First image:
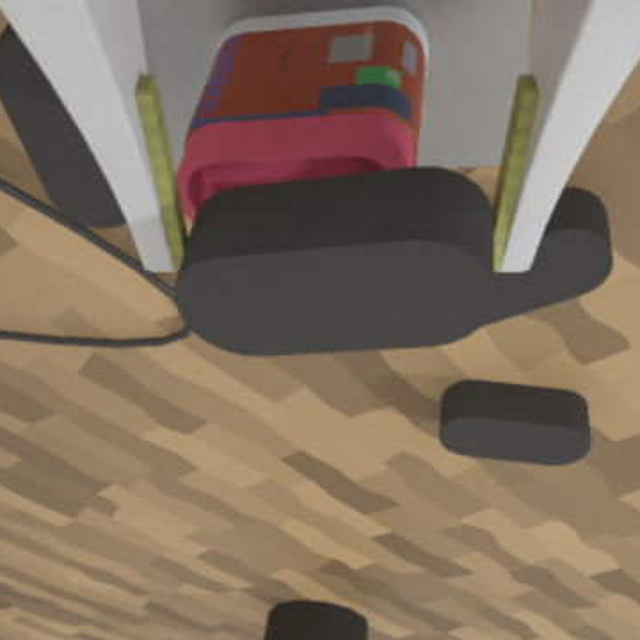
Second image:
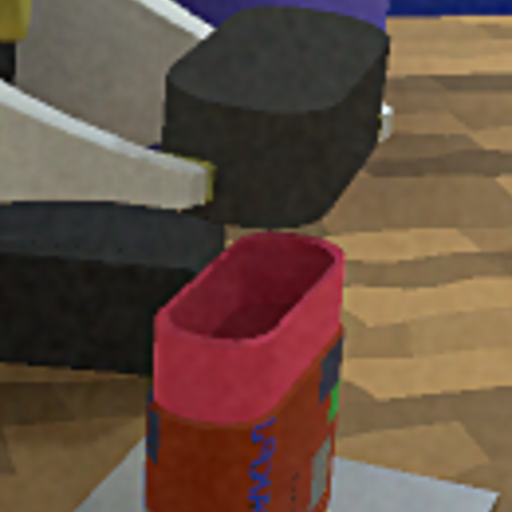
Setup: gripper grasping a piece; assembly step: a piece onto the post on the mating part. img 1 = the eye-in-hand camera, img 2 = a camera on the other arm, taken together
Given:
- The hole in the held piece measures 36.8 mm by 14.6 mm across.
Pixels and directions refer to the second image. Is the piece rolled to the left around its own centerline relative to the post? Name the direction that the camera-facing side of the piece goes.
No
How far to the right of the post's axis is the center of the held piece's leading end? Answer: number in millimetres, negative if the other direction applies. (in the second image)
1.2
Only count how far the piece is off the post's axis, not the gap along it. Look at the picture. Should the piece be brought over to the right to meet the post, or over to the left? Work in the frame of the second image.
left
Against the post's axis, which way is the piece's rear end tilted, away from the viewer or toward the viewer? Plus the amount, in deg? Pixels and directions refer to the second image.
Toward, 0.6°
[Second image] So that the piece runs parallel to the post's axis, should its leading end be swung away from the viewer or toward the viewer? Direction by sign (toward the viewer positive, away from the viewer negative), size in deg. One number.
0.6
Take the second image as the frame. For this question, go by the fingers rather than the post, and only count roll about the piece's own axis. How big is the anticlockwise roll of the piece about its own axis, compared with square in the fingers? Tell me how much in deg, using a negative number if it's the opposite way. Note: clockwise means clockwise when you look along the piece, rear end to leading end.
12.8
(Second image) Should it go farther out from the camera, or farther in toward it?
Farther in toward the camera, 9.3 mm.
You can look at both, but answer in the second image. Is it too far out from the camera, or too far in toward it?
Too far out from the camera, 9.3 mm.
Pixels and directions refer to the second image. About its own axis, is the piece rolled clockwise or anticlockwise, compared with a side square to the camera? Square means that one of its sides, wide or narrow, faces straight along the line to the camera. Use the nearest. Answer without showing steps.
Clockwise
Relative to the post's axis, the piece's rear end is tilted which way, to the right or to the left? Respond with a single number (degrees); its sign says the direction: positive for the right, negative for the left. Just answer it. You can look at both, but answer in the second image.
2.3
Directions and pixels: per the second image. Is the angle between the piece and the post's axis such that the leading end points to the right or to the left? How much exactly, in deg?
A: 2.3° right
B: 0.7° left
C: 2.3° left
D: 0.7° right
C
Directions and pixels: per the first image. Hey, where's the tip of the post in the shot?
(289, 194)
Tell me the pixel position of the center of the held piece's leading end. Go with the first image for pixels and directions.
(339, 232)
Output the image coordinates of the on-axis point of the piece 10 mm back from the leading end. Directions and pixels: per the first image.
(331, 286)
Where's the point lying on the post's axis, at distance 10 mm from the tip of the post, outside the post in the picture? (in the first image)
(279, 239)
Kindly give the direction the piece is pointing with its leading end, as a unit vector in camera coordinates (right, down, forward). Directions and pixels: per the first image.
[0.11, -0.85, 0.52]
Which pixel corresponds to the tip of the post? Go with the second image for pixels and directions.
(255, 285)
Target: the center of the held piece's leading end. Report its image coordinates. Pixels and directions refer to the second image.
(272, 165)
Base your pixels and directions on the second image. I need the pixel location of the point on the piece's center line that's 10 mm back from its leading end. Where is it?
(281, 82)
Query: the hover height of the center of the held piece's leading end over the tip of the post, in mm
11.2 mm
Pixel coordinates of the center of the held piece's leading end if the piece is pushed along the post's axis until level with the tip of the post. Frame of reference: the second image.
(266, 255)
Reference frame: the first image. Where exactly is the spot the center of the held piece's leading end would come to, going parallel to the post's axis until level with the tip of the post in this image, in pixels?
(348, 181)
